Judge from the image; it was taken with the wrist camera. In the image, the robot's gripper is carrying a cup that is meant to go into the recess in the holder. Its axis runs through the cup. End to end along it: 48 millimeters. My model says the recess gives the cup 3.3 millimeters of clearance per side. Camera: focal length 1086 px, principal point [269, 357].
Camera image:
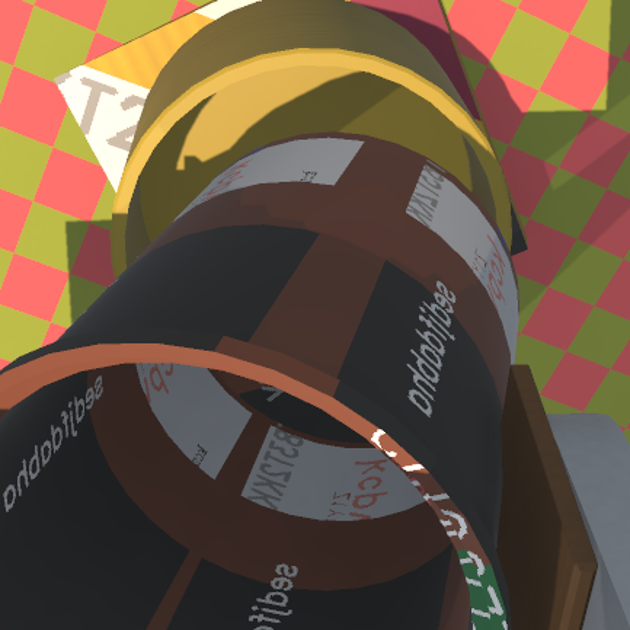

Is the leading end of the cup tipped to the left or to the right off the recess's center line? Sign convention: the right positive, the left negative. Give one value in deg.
16
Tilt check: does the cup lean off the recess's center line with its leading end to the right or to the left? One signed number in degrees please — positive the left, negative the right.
-16
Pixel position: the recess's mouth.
[311, 252]
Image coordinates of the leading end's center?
[341, 300]
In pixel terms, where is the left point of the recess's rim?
[129, 279]
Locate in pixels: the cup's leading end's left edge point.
[180, 304]
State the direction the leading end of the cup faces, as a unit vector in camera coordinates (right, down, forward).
[0.27, -0.49, 0.83]
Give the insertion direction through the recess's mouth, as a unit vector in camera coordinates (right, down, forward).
[-0.01, -0.48, 0.88]
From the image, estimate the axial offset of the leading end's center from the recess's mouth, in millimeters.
13.6
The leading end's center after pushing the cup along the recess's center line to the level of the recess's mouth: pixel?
[332, 250]
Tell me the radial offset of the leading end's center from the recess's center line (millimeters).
2.5
